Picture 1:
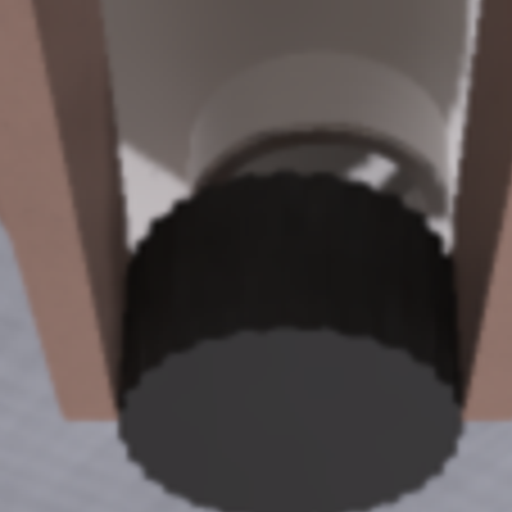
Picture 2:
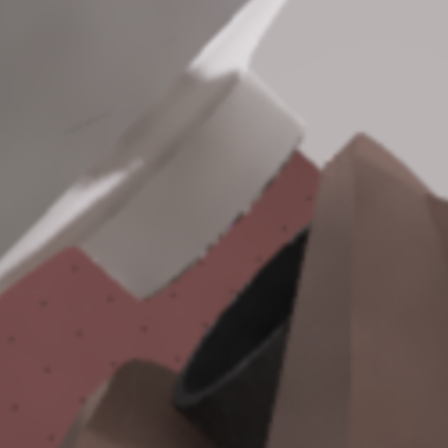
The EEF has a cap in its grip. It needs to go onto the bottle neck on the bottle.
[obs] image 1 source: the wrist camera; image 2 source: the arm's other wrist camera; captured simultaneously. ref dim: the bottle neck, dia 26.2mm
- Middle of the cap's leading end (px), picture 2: (269, 295)
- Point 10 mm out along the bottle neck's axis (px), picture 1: (319, 305)
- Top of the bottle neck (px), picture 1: (319, 224)
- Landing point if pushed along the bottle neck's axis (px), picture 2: (204, 236)
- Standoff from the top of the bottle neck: 10 mm
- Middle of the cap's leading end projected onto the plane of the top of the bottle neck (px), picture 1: (291, 207)
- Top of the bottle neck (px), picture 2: (223, 212)
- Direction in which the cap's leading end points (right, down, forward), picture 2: [-0.70, -0.68, -0.22]
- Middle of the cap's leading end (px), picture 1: (290, 287)
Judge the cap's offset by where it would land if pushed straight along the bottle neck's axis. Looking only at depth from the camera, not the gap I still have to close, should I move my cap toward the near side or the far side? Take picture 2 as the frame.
Toward the far side.
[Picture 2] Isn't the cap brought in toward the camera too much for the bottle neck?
Yes
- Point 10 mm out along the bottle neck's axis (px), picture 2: (289, 273)
